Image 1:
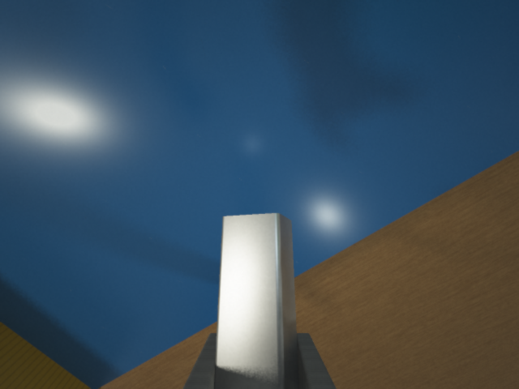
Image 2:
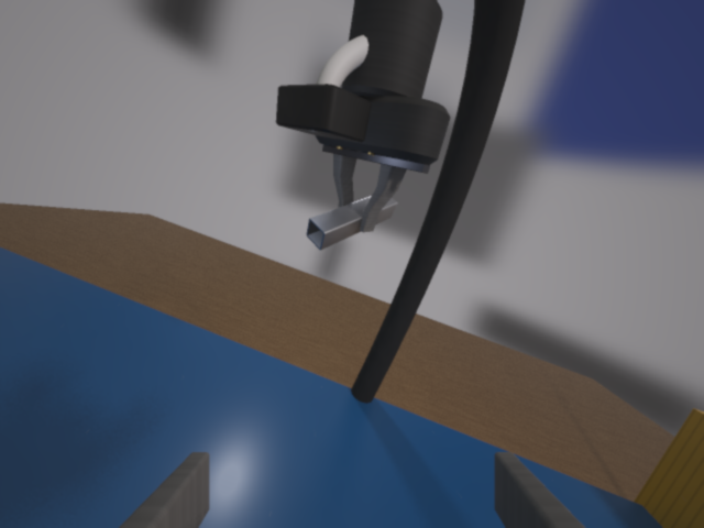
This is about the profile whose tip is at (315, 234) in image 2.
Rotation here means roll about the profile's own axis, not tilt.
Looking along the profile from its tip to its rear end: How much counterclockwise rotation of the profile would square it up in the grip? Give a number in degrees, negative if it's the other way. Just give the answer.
20.9
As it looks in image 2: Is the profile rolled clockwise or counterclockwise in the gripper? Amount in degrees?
20.9° clockwise
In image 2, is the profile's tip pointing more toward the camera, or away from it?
toward
